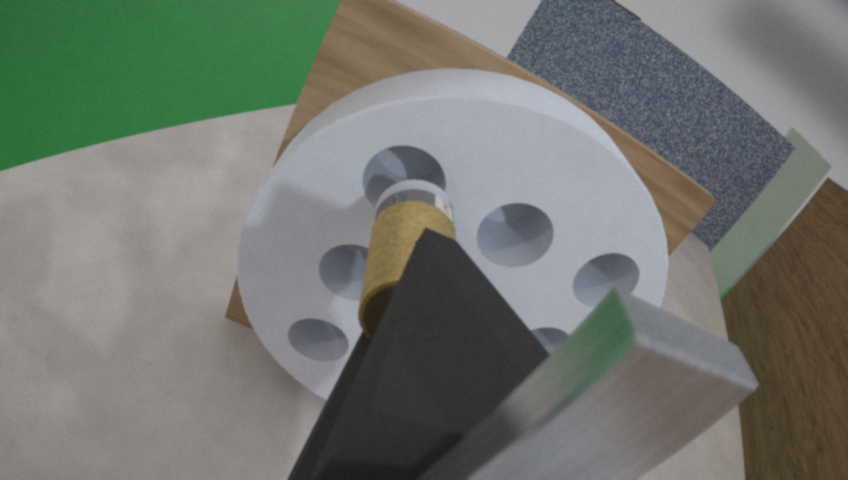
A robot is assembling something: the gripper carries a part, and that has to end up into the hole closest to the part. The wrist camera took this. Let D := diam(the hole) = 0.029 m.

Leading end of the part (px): (414, 213)
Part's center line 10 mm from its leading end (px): (413, 230)
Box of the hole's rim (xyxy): [362, 145, 445, 218]
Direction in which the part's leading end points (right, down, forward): [0.01, -0.57, 0.82]
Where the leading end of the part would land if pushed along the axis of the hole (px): (416, 198)
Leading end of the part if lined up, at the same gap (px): (401, 199)
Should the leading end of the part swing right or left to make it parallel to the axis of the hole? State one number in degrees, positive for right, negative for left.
2
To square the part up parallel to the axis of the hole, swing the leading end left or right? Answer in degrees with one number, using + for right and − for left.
2
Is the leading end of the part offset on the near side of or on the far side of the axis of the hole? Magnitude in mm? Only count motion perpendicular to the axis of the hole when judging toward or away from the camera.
Far side, 4.9 mm
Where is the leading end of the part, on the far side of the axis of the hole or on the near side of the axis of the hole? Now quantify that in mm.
Far side, 4.9 mm
